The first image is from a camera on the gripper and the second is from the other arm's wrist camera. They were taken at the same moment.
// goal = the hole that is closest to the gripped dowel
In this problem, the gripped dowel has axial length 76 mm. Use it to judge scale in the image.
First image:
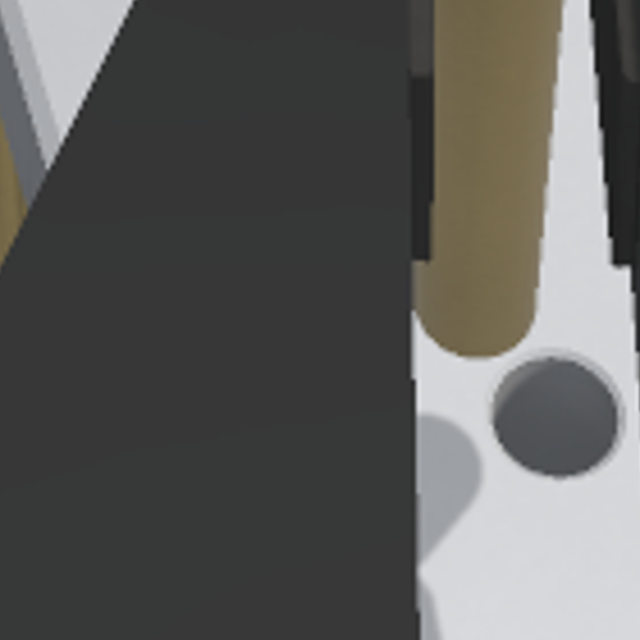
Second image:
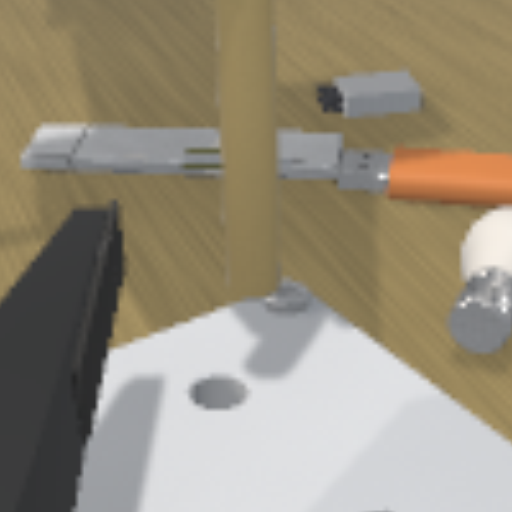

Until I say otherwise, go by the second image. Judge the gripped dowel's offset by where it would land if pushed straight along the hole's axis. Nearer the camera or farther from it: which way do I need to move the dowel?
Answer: Nearer the camera.

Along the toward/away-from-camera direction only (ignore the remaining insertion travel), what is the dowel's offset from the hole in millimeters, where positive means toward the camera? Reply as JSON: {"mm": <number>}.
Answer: {"mm": -1.5}

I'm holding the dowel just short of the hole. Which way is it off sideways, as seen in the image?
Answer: Right.
